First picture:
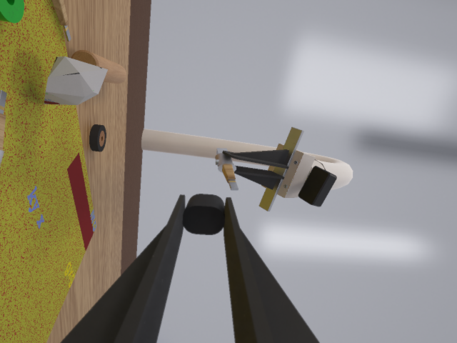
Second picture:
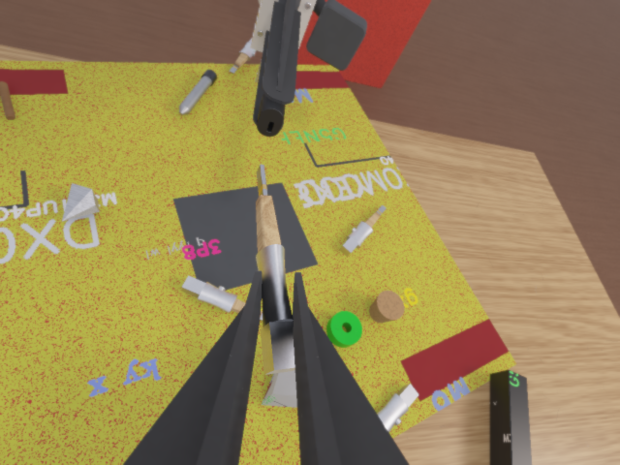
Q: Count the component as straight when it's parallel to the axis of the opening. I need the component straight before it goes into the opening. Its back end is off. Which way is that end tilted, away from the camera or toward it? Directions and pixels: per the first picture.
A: Toward the camera.
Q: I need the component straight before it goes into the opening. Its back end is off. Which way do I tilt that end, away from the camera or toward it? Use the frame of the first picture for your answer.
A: Away from the camera.
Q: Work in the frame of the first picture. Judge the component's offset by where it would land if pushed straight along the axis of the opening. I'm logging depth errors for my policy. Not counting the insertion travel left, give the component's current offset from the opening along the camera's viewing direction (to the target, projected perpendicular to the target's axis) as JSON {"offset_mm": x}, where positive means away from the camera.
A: {"offset_mm": 8.2}
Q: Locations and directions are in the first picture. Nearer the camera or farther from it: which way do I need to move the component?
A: Nearer the camera.
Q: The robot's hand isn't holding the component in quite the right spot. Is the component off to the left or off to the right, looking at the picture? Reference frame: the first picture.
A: It's off to the right.
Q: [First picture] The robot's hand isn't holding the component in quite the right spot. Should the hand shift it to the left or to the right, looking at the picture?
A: It should shift it to the left.
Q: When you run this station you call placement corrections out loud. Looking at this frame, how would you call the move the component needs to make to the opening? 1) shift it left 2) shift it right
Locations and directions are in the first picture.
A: 1
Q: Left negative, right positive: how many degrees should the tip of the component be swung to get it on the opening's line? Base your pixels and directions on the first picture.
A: -7°
